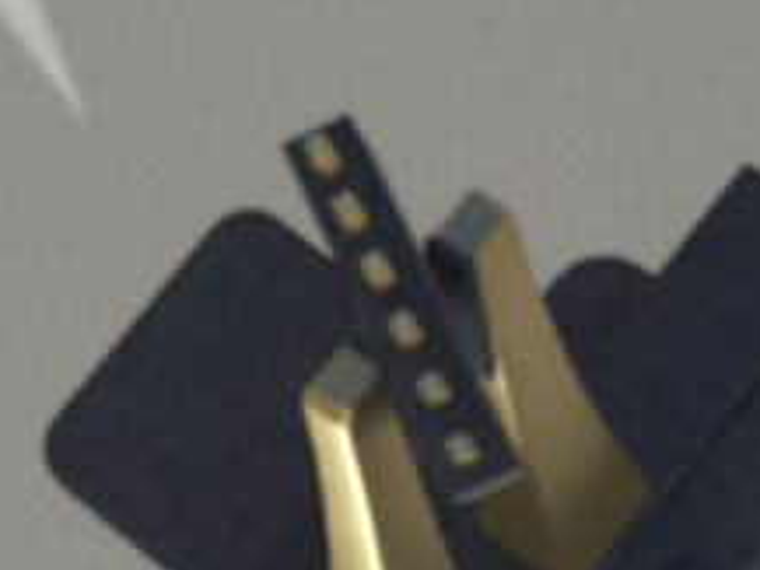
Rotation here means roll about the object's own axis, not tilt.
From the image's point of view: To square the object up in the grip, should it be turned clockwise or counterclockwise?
Counterclockwise

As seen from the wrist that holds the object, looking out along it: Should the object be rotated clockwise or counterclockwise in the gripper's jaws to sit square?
Clockwise
